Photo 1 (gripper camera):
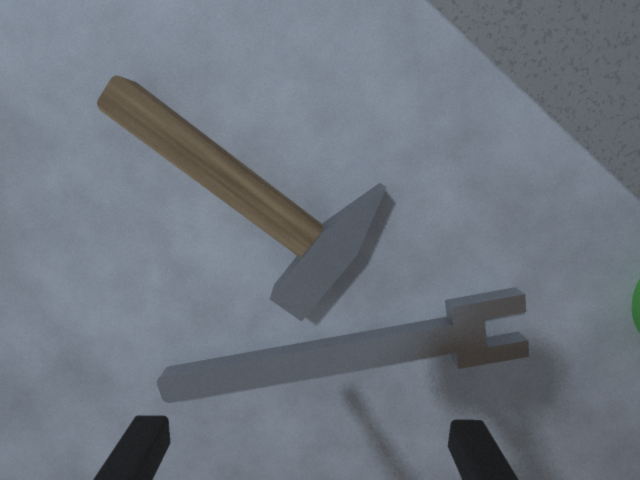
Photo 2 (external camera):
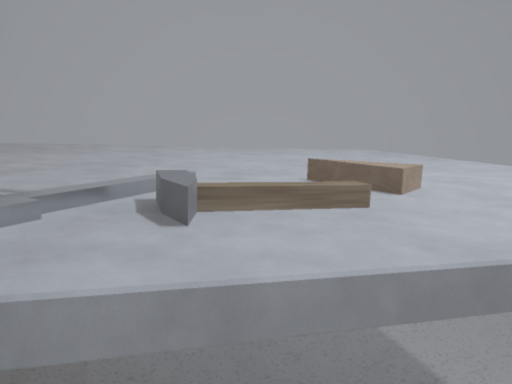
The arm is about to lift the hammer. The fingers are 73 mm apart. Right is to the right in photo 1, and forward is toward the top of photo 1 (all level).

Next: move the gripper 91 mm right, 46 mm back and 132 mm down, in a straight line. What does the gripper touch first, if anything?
Nothing

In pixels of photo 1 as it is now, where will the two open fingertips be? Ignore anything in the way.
[399, 337] and [514, 339]

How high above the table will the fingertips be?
34 mm

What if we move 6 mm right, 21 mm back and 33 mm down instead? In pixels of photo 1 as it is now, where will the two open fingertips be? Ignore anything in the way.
[226, 411] and [428, 414]

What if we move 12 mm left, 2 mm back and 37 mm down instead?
[177, 359] and [380, 362]

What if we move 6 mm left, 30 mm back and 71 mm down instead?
[220, 373] and [377, 375]

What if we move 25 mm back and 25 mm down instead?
[204, 438] and [417, 441]
